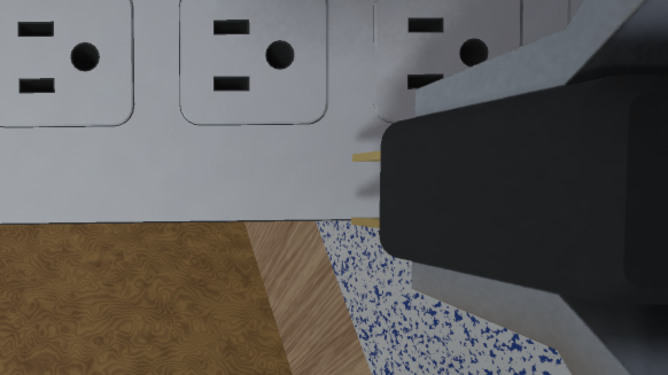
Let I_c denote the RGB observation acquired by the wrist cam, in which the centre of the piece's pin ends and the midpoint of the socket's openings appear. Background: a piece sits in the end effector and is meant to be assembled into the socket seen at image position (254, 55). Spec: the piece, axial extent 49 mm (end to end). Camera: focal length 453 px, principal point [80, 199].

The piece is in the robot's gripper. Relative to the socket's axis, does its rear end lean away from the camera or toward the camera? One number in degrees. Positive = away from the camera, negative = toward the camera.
0
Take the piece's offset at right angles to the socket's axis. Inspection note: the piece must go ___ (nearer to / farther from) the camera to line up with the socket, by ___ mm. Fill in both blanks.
Nearer to, 14.2 mm
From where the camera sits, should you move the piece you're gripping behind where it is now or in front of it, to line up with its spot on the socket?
In front
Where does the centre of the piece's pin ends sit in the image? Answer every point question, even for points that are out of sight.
[391, 189]
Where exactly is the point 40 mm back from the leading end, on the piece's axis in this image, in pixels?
[633, 190]
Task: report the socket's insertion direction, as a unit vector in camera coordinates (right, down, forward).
[-0.01, -0.02, 1.00]
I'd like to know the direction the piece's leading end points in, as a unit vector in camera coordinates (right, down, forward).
[-0.01, -0.02, 1.00]
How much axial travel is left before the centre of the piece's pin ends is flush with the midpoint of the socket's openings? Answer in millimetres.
11.7 mm
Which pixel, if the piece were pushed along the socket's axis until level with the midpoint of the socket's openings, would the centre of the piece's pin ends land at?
[355, 189]
